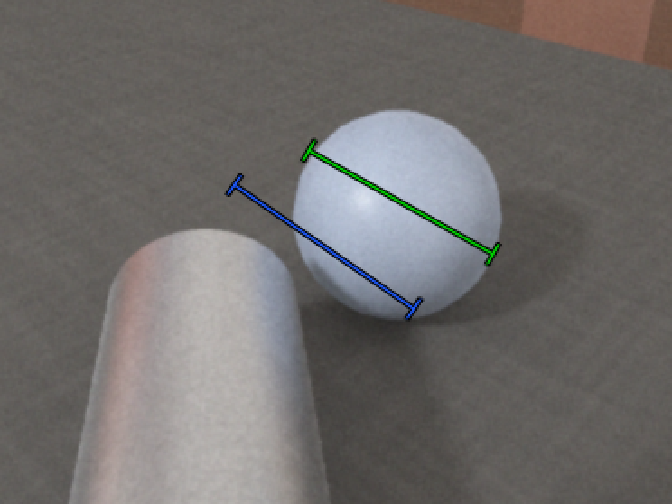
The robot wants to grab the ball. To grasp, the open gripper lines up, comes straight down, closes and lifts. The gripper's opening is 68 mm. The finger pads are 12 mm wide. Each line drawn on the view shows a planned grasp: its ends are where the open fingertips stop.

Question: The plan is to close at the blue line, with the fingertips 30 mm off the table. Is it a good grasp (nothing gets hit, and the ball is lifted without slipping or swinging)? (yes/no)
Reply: no
